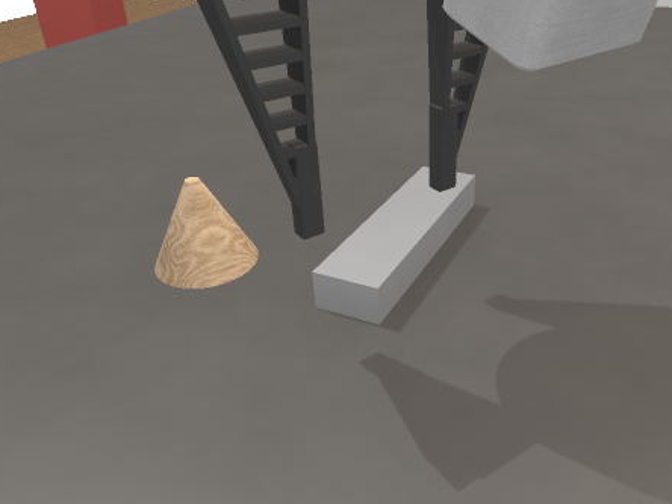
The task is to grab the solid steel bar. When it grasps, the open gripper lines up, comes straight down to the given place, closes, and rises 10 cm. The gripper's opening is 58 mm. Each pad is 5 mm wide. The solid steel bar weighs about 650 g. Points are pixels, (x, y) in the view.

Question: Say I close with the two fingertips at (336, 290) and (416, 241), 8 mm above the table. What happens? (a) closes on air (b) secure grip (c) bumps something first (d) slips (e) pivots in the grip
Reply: c
